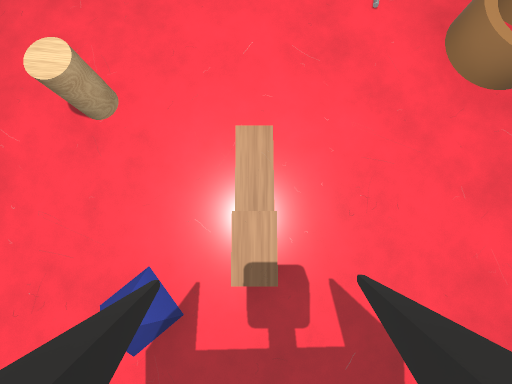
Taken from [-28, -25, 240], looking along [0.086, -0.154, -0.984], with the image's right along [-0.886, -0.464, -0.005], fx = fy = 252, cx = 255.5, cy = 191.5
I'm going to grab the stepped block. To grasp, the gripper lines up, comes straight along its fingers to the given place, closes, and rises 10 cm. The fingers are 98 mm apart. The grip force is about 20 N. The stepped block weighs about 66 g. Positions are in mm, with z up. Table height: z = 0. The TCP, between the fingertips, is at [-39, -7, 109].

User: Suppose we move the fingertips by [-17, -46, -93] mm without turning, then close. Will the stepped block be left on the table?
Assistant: Yes
